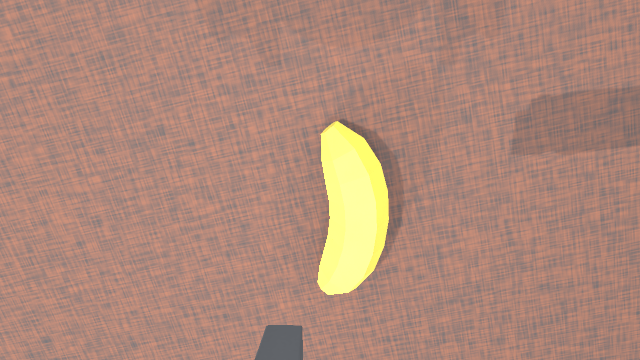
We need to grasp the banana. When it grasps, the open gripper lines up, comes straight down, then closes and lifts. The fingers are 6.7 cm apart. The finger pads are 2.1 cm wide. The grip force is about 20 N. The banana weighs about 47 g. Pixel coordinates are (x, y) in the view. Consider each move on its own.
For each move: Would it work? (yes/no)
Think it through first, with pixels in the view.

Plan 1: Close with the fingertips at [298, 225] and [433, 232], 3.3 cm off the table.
Way in: clear.
Between the pads: nothing. They close 0.5 cm short of it.
Answer: no

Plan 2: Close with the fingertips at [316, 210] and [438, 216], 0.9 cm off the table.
Way in: clear.
The fingers overlap it by 1.9 cm from their tips.
Width at the pads: 3.2 cm
Once gripped, the pads press on it head-on.
Weight: about 47 g
Center of mass: [352, 217], 0.3 cm horizontally from the middle of where it's gripped
The pads can hold that.
Answer: yes
